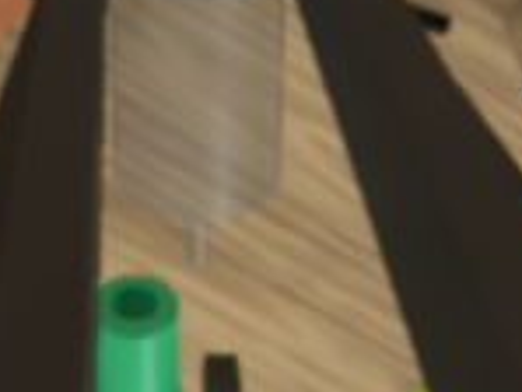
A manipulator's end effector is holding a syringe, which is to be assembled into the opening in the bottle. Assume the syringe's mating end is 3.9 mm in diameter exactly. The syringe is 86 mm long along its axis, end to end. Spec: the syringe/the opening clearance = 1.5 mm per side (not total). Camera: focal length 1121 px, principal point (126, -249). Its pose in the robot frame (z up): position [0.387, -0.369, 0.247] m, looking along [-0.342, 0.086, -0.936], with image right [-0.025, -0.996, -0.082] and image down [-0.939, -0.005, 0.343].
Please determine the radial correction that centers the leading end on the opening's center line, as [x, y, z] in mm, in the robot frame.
[0.1, 8.6, 1.2]

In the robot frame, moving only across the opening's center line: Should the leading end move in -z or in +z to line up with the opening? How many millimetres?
+z, 1 mm

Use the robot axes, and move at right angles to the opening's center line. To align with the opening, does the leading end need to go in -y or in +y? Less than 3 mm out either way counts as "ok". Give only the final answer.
+y

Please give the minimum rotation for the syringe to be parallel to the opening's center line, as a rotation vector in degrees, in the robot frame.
[0, 0, 0]

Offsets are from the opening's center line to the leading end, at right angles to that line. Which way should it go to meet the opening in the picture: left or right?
Left

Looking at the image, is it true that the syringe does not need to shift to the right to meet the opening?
Yes

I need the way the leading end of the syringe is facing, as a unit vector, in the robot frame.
[-0.99, 0.00, 0.12]

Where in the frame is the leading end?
(196, 258)

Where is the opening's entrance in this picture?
(134, 303)

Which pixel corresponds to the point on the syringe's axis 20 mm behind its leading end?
(196, 128)

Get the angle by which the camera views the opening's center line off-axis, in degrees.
50°

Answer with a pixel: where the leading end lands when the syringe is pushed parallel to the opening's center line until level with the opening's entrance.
(197, 299)

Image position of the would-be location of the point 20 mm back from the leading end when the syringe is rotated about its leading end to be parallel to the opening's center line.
(196, 128)
